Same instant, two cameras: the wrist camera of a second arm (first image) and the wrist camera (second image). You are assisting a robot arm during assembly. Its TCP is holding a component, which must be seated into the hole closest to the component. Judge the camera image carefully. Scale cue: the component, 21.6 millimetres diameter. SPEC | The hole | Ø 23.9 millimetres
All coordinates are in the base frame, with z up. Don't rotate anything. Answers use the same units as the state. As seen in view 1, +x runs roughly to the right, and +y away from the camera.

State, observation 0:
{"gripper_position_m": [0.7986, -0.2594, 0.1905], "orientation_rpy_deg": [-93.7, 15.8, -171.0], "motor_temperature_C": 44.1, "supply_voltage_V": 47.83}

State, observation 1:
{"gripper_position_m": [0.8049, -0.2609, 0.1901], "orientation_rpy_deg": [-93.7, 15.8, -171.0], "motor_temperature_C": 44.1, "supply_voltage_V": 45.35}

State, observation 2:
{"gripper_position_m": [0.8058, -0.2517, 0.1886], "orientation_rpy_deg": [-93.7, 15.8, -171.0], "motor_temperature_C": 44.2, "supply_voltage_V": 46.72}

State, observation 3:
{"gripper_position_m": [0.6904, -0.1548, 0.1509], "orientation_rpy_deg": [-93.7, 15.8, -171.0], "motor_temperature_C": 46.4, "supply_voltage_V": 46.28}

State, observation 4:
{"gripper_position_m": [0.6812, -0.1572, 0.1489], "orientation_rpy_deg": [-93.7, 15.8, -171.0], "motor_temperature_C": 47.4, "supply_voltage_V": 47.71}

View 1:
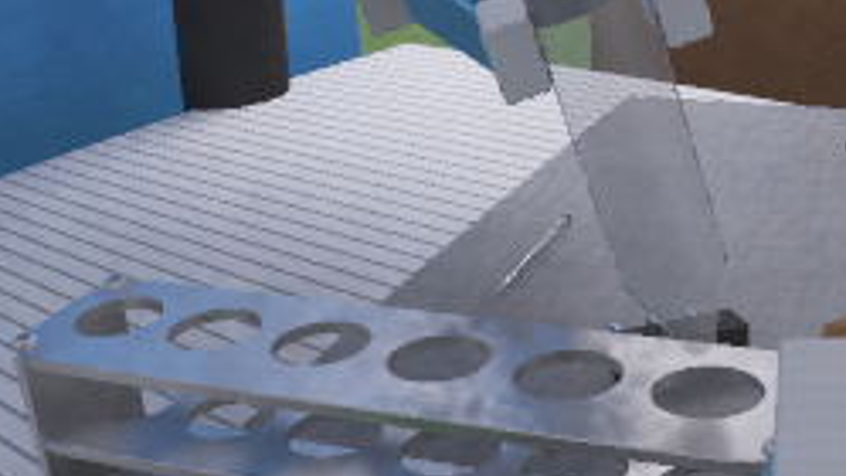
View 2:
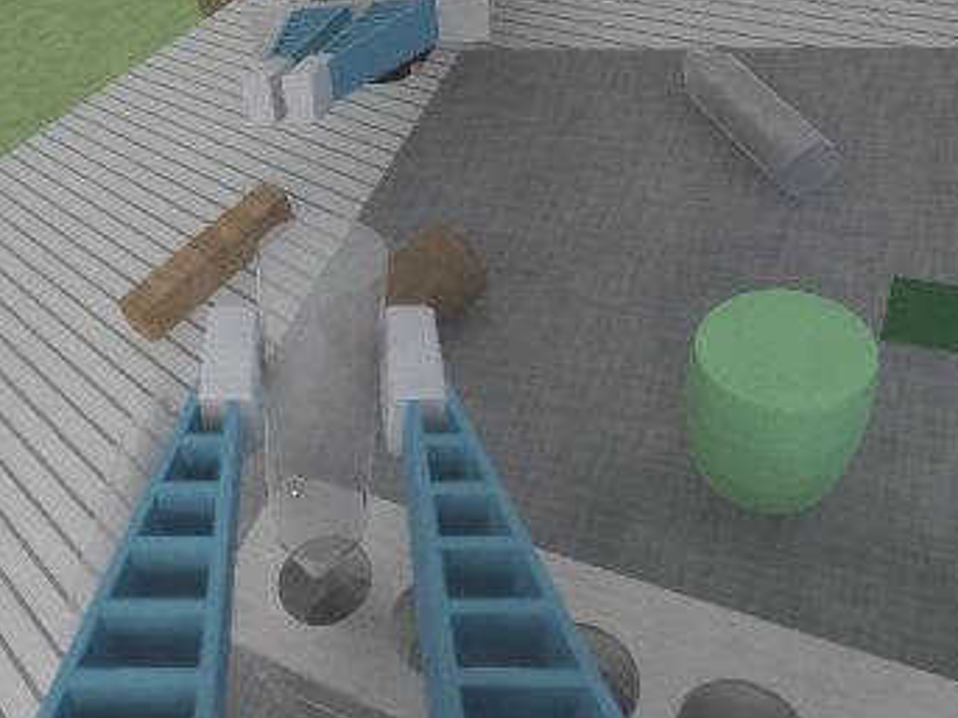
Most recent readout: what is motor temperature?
47.4 C
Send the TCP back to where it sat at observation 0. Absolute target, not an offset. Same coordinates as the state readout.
[0.7986, -0.2594, 0.1905]
